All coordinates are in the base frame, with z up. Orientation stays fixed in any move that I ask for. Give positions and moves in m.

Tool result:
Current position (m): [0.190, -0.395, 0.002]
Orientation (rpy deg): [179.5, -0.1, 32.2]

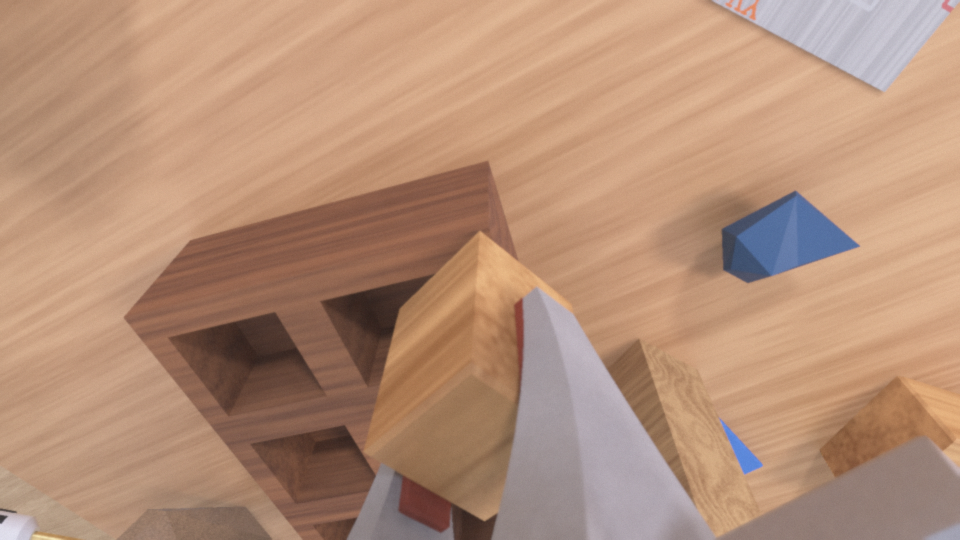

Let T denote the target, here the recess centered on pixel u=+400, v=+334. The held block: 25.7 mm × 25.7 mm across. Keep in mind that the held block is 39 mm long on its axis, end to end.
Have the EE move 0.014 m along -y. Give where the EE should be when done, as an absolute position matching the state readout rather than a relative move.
[0.190, -0.409, 0.002]
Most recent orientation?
[179.5, -0.1, 32.2]
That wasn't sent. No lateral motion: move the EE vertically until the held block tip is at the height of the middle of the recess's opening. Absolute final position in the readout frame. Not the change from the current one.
[0.190, -0.395, 0.002]
